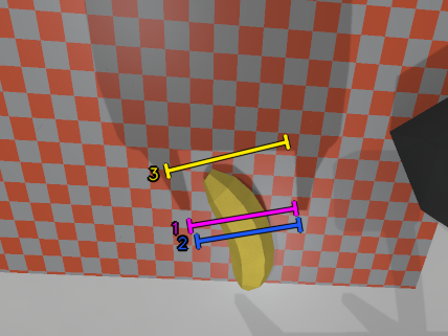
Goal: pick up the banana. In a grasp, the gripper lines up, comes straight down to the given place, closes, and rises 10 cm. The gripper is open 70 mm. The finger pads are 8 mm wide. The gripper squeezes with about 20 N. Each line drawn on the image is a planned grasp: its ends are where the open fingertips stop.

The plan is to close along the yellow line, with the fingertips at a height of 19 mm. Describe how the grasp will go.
The fingers miss it, and close on air.
